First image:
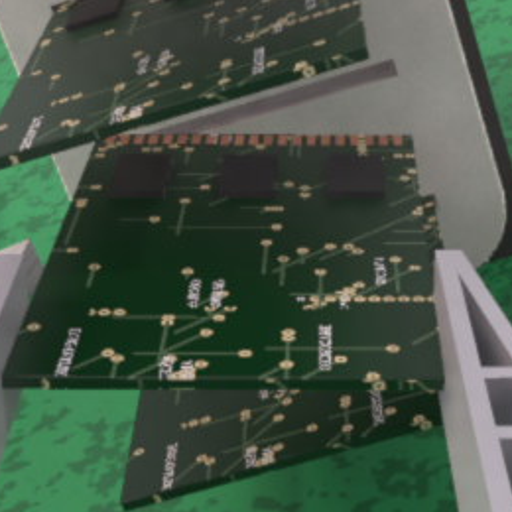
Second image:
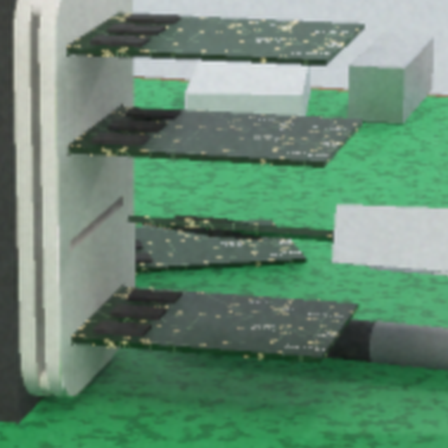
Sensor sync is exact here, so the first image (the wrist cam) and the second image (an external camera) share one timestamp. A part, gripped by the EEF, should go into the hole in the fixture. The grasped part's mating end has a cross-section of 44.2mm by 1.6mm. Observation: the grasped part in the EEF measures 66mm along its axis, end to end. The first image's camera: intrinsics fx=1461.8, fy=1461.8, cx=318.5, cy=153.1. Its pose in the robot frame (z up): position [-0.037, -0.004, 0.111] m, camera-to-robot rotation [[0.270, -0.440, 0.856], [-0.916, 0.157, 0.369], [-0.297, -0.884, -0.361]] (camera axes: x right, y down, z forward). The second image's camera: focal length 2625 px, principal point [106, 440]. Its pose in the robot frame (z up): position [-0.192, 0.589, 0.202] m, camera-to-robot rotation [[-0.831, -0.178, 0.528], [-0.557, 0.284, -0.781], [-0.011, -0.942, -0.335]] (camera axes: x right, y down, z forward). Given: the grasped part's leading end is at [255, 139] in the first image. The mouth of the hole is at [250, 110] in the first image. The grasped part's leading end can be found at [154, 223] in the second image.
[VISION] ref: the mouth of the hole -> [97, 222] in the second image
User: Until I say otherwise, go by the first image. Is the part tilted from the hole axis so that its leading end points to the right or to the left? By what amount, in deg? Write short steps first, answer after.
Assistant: Leading end at [255, 139]
50 mm back along its center line: [232, 309]
If it were straight, that would be at [244, 305]
The difference has a component of 12.0 px to the left
At about 9.17 px/mm, that's 12.0 / 9.17 = 1.3 mm
Its back end leans asin(1.3 / 50) = 1° that way, so its leading end points to the right
Answer: 1° right
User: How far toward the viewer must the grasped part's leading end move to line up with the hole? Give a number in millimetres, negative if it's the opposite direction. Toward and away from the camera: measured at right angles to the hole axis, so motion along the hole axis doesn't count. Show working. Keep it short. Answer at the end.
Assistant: The first image: leading end at [255, 139], hole at [250, 110]
The second image: leading end at [154, 223], hole at [97, 222]
Let g be the gap along the axis, d the offset away from the first image's camera, and s the offset to the right in the first image
s ≈ 0.9 mm
In the first image it looks 3.9 mm out along the axis: 0.35 g + 0.94 d - 0.01 s = 3.9
In the second image it looks 13.5 mm out along the axis: 0.96 g - 0.03 d + 0.28 s = 13.5
Solving: g = 13.8 mm, d = -1.0 mm
Answer: -1.0
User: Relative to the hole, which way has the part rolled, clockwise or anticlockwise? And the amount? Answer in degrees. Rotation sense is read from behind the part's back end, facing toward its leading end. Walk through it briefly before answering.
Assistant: Across its leading end, its midline runs from [101, 138] to [409, 139]
Matched to the hole, that would run from [110, 180] to [403, 96]
So it's rolled about 17° clockwise
Answer: 17° clockwise
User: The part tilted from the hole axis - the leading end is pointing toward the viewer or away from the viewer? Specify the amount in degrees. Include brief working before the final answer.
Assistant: Leading end at [255, 139]
50 mm back along its center line: [232, 309]
If it were straight, that would be at [244, 305]
The difference has a component of 4.4 px away from the viewer
At about 8.13 px/mm, that's 4.4 / 8.13 = 0.5 mm
Its back end leans asin(0.5 / 50) = 1° that way, so its leading end points toward the viewer
Answer: 1° toward
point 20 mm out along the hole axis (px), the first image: [246, 161]
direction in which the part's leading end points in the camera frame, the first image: [0.01, -0.38, 0.92]
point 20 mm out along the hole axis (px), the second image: [178, 228]
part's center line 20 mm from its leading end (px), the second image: [235, 229]
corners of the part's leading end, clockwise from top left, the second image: [127, 215], [179, 224], [178, 231], [127, 222]
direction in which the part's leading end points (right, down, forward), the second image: [-0.95, -0.09, 0.29]
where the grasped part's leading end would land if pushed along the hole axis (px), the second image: [98, 219]
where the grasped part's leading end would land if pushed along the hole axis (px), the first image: [257, 105]
